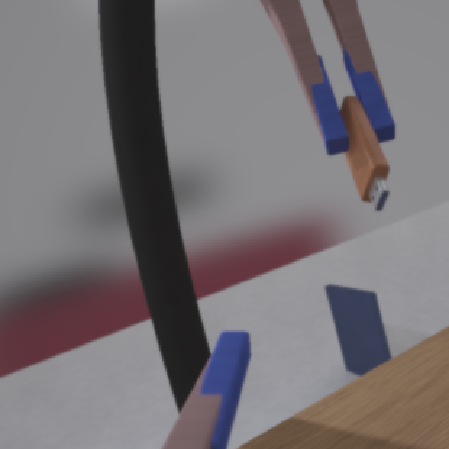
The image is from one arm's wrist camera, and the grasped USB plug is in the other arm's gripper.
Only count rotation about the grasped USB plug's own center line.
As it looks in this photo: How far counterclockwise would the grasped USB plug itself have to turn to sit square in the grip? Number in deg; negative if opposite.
22.8

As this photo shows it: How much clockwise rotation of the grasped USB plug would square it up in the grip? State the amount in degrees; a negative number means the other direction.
-22.8

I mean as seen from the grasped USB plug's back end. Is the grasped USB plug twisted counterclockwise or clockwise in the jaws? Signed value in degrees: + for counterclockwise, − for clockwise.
22.8
